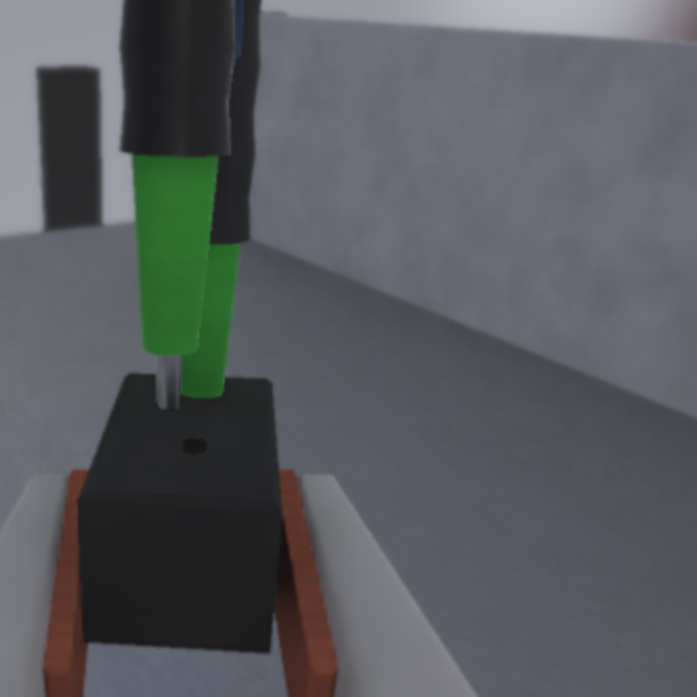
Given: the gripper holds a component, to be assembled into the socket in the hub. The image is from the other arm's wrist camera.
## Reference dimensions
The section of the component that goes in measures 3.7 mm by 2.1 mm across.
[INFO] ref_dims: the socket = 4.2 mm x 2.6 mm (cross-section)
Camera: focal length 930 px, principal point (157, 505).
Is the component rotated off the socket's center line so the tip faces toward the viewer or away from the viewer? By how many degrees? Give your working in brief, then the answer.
If it were straight, the component would be seen about 70° from end-on
It's seen about 72° from end-on
Its tail end leans 72 - 70 = 2° away from the viewer, so its tip points toward the viewer
So: 2 degrees toward
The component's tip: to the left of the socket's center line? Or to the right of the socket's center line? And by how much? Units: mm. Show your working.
Tip at (168, 404), socket at (193, 445)
Gap along the axis ≈ 4.2 mm
Pushed straight in, it lands at (167, 443)
Its miss has a component of 26.4 px to the left
Scale that way ≈ 9.99 px/mm
Offset = 26.4 / 9.99 = 2.6 mm
So: 2.6 mm left
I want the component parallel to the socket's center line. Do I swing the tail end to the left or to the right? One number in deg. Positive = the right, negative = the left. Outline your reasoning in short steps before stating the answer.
Tip at (168, 404)
30 mm back along its center line: (175, 67)
If it were straight, that would be at (175, 67)
The difference has a component of 0.8 px to the right
At about 11.81 px/mm, that's 0.8 / 11.81 = 0.1 mm
Its tail end leans asin(0.1 / 30) = 0° that way
So: 0
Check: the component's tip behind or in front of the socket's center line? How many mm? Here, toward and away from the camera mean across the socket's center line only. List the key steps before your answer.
Tip at (168, 404), socket at (193, 445)
Gap along the axis ≈ 4.2 mm
Pushed straight in, it lands at (167, 443)
Its miss has a component of 1.3 px away from the viewer
Scale that way ≈ 3.78 px/mm
Offset = 1.3 / 3.78 = 0.3 mm
So: 0.3 mm behind
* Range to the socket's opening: 9.3 cm
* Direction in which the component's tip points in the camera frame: [-0.02, 0.91, 0.41]
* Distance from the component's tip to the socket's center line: 2.7 mm
